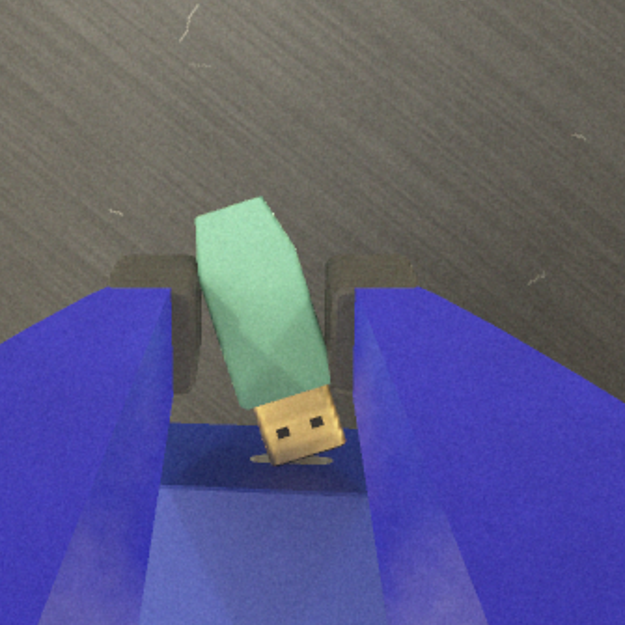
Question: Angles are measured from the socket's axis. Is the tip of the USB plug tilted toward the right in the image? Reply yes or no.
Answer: yes
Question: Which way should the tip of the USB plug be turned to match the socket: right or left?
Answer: Left
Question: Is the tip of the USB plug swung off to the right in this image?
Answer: Yes.
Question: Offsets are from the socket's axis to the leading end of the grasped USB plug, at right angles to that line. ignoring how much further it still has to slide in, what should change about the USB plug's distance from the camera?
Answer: make it farther
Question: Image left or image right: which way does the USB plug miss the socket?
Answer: Image right
